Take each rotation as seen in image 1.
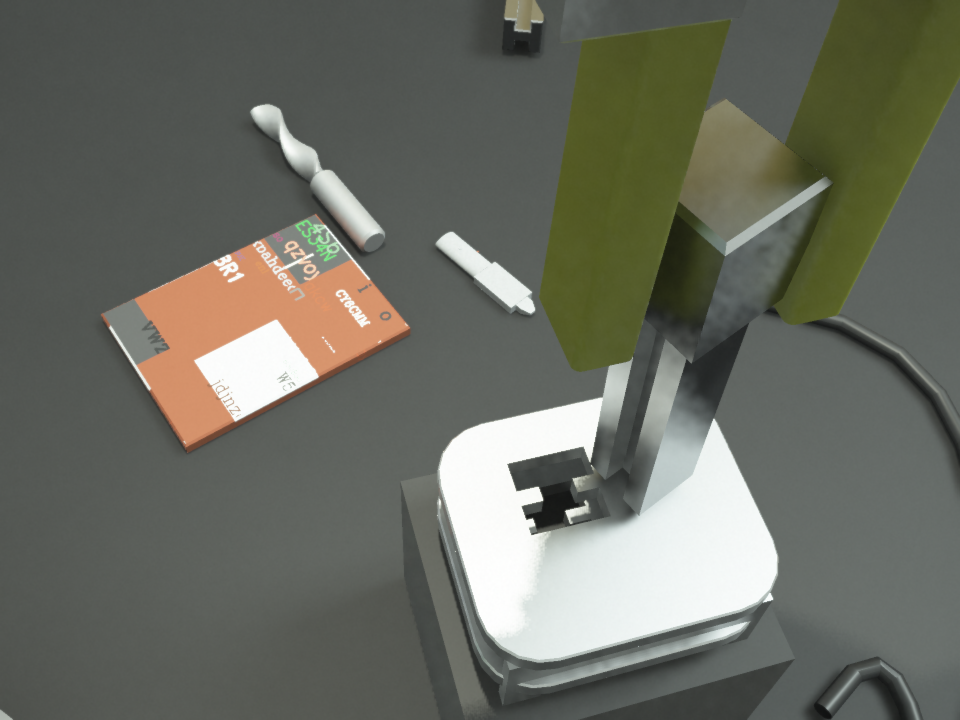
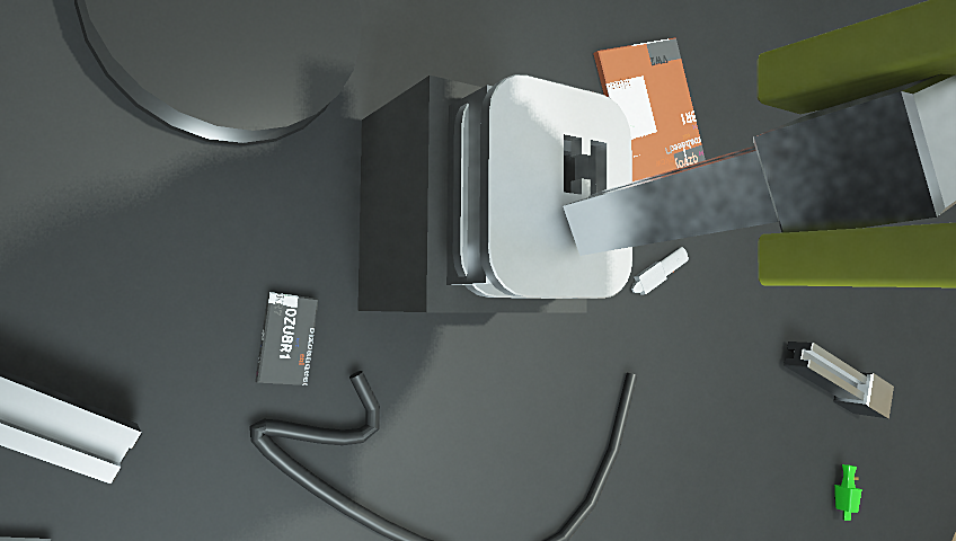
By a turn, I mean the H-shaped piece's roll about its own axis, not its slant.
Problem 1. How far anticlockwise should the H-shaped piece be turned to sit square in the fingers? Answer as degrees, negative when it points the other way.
-21
